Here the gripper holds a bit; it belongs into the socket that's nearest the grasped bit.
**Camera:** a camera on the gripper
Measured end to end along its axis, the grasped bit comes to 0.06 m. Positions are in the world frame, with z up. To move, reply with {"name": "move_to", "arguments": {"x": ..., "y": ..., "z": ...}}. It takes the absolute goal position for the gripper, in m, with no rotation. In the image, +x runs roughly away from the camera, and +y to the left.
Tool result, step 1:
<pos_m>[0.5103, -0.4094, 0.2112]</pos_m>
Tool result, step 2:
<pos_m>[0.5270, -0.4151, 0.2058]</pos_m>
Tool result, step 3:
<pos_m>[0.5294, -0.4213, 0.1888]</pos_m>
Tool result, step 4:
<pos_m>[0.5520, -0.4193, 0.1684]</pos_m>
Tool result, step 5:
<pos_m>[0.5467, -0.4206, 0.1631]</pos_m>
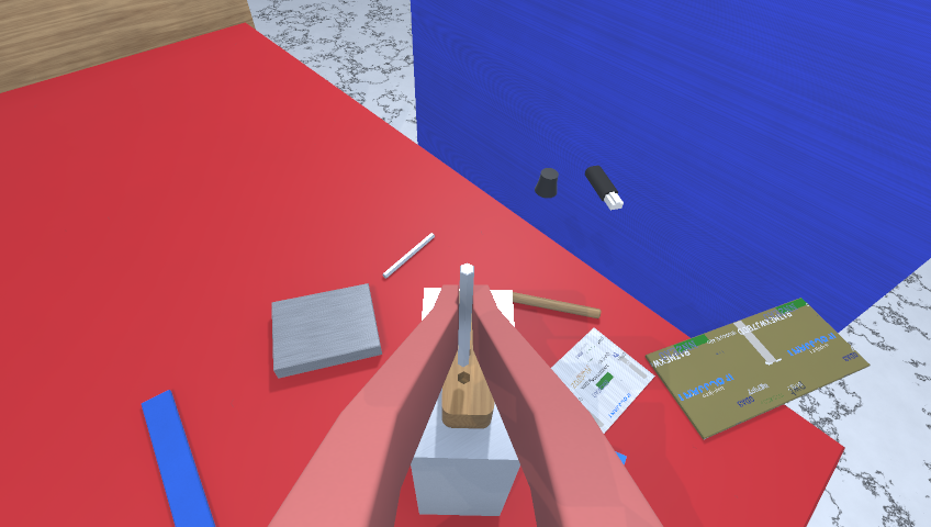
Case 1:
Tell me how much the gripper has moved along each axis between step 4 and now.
[-0.0053, -0.0013, -0.0053]
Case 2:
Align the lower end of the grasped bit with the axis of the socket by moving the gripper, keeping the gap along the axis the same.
{"name": "move_to", "arguments": {"x": 0.5441, "y": -0.4210, "z": 0.1631}}
